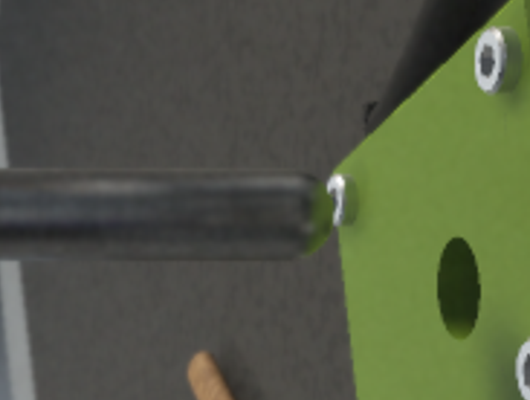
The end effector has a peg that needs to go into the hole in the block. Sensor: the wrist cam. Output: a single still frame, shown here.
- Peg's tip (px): (333, 214)
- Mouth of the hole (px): (458, 288)
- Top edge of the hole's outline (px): (456, 236)
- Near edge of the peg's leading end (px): (337, 213)
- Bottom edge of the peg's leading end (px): (333, 235)
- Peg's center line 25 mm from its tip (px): (38, 214)
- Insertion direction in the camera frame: [1.00, -0.02, 0.07]
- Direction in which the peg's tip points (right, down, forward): [1.00, 0.00, -0.07]
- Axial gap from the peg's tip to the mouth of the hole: 11.2 mm
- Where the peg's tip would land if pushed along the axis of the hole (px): (461, 211)
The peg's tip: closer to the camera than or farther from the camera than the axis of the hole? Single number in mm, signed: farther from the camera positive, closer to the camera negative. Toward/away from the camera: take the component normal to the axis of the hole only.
-1.1
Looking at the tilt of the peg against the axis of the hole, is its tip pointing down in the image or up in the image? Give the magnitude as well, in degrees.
Down, 1°
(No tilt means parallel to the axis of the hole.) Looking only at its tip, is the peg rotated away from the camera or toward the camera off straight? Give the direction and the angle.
Toward the camera, 8°
